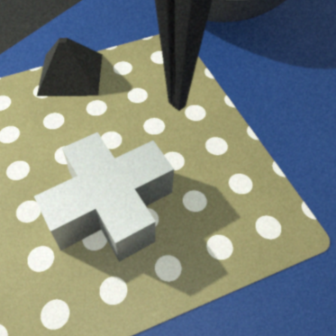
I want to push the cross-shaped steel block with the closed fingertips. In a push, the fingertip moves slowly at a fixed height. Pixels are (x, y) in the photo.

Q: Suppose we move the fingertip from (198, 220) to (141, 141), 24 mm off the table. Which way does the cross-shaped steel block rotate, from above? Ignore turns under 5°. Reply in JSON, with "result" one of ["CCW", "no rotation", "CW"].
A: {"result": "CCW"}
